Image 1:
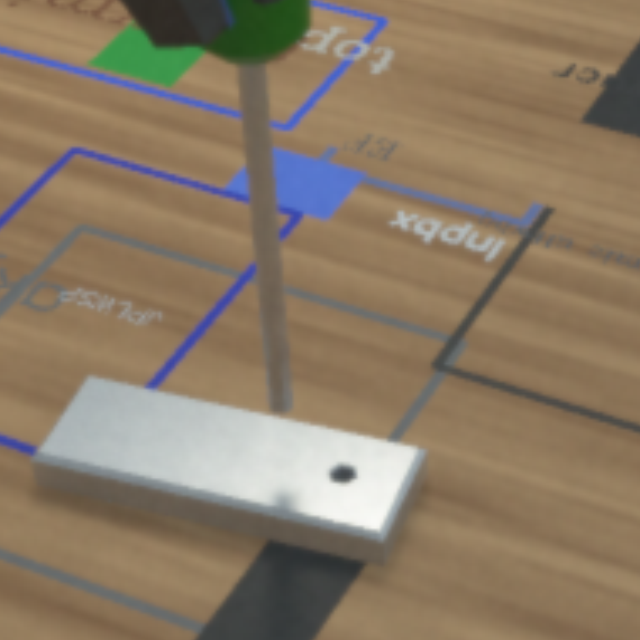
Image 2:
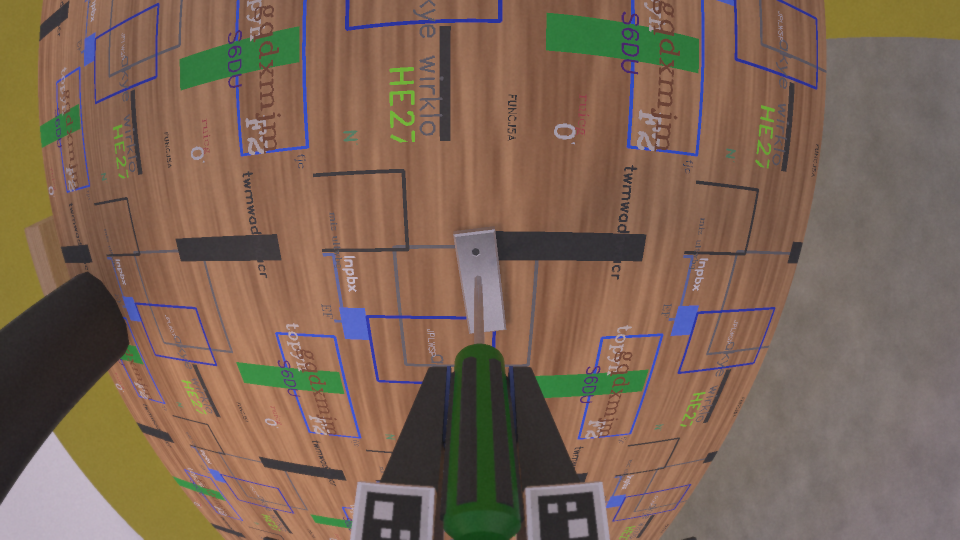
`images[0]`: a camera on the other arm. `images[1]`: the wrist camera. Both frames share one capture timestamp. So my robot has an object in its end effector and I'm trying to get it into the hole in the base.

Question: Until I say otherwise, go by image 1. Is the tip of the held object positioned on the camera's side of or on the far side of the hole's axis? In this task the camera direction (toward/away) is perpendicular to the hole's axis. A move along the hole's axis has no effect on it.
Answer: Far side

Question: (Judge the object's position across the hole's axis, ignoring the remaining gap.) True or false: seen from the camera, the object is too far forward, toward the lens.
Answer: False

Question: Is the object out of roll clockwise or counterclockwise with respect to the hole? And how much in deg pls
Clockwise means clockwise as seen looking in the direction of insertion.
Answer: Unclear from this view: somewhere between 17.0° clockwise and 15.0° counterclockwise. I'd look again from closer, or from another side.

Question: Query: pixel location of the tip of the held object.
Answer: [281, 407]

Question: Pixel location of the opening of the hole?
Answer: [342, 473]

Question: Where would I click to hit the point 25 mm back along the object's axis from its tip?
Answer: [269, 267]

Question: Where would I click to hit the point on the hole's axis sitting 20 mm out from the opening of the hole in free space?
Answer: [336, 369]

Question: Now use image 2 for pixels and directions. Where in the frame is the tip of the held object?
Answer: [478, 278]

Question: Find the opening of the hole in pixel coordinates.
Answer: [475, 252]

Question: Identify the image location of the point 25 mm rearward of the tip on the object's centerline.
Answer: [478, 305]

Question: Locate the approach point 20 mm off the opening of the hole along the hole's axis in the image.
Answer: [475, 269]

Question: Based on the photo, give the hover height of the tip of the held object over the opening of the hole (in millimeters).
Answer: 10.5

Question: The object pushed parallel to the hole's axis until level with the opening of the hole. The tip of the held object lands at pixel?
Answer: [478, 269]

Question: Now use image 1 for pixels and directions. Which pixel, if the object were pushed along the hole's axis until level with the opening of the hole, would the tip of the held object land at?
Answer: [285, 460]
